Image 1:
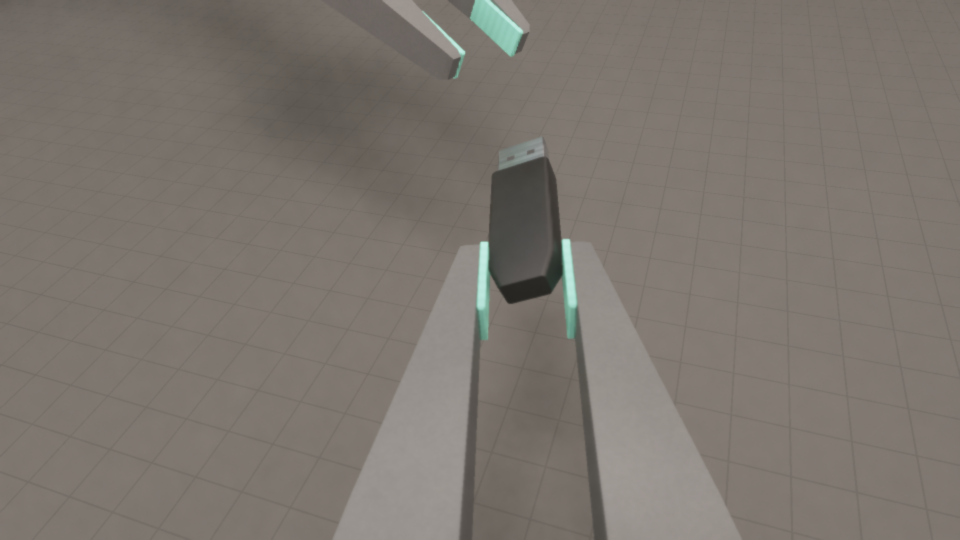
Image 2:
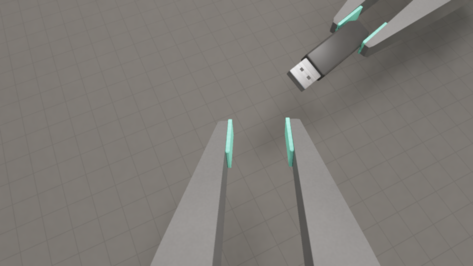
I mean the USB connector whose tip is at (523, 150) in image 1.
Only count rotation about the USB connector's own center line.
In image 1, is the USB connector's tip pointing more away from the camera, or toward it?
away

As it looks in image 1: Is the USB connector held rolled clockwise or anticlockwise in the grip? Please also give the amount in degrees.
anticlockwise, 18 degrees

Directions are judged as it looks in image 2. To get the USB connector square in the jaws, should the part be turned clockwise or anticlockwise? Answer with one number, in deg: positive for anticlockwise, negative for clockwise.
18

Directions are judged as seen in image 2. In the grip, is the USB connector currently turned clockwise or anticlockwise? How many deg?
clockwise, 18 degrees
